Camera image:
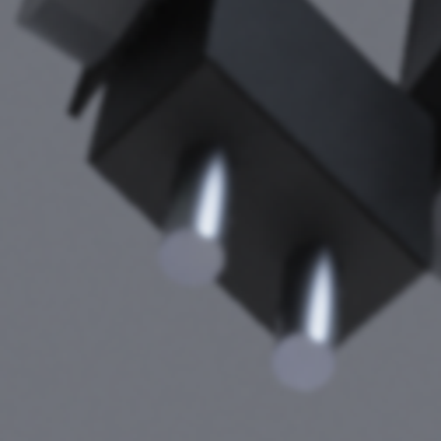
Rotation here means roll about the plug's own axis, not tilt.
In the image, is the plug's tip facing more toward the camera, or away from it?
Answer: toward
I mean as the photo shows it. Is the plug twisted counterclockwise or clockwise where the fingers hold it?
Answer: clockwise
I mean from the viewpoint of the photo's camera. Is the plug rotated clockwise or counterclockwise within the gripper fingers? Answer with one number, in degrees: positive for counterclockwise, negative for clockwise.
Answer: -13
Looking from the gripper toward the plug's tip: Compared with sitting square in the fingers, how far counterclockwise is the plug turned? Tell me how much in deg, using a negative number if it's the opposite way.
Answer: 13
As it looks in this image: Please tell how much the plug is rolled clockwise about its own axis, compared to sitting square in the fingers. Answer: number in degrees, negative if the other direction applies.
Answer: 13
